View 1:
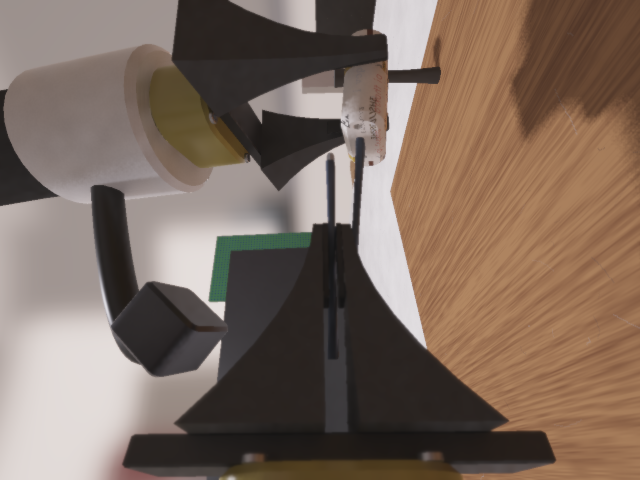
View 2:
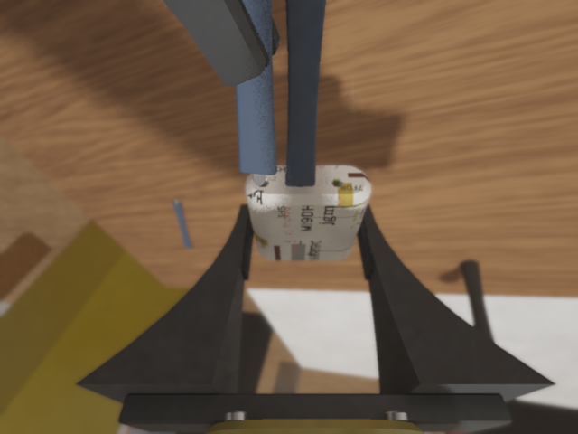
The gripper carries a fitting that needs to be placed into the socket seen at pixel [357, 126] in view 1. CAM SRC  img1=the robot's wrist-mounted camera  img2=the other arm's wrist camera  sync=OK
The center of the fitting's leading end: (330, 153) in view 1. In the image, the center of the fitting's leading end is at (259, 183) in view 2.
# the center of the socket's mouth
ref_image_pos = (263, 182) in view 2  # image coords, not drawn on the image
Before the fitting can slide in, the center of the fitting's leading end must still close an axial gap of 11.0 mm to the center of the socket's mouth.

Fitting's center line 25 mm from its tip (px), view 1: (331, 215)
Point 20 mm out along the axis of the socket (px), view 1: (355, 174)
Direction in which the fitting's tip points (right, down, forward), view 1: [-0.01, -0.98, 0.20]
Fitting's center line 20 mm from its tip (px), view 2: (255, 114)
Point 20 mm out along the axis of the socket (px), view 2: (256, 130)
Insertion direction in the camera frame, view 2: [0.00, 0.56, 0.83]
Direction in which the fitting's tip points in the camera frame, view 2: [-0.05, 0.63, 0.78]
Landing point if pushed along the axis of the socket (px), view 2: (262, 208)
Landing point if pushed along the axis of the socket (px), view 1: (332, 128)

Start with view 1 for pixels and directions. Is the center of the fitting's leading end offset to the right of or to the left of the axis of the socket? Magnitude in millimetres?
9.9 mm left

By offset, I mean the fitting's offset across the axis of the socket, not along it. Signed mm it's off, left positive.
9.9 mm

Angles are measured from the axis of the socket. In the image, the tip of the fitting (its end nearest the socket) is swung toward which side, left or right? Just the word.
left

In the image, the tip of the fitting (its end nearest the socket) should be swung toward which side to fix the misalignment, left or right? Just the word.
right

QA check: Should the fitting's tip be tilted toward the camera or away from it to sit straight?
The tip should be tilted 2° away from the camera.

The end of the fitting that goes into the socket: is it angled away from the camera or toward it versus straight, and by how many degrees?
Toward the camera, 2°

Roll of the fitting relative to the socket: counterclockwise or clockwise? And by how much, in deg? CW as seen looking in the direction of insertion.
6° clockwise

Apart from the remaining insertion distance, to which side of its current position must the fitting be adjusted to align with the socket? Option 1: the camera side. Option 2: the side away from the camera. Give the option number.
1

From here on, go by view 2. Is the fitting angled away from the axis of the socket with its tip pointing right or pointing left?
Left

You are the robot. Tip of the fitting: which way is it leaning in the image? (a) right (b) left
b
